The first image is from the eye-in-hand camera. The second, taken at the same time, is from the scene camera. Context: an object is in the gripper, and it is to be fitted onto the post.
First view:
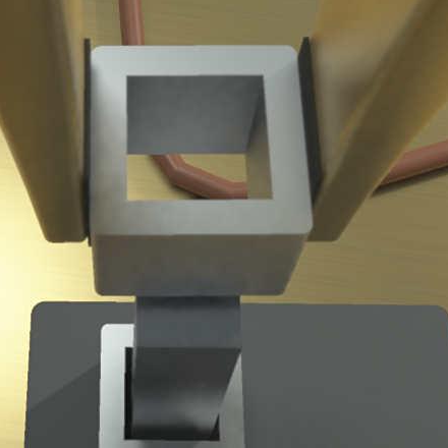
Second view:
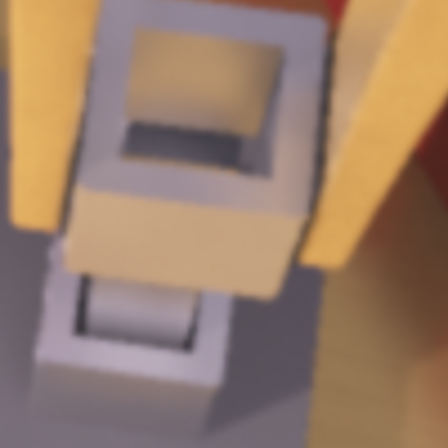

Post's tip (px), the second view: (187, 112)
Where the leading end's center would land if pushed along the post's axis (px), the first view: (186, 216)
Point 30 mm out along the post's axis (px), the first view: (207, 189)
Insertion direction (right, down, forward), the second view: [0.03, 0.36, 0.93]
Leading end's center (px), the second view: (178, 189)
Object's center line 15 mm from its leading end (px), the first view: (195, 152)
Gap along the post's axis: 2.2 mm
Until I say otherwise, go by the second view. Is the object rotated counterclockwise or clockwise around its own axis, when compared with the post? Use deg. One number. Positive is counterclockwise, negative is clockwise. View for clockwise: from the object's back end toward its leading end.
+1
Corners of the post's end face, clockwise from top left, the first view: (136, 248), (238, 249), (242, 348), (136, 346)
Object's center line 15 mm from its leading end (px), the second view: (197, 121)
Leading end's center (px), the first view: (187, 208)
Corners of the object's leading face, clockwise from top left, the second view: (84, 82), (295, 109), (277, 300), (59, 271)
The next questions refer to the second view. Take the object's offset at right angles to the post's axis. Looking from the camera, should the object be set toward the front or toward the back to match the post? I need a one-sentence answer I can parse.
It should be set toward the back.
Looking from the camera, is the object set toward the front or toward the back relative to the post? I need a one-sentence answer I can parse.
It is set toward the front.
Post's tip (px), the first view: (188, 297)
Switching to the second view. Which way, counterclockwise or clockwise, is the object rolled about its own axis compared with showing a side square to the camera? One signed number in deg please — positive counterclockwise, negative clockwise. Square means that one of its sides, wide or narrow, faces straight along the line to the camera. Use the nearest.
+8
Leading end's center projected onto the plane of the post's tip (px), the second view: (176, 199)
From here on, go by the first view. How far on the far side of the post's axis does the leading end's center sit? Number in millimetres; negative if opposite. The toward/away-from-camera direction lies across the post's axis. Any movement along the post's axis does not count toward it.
+10.4
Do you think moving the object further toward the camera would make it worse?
No
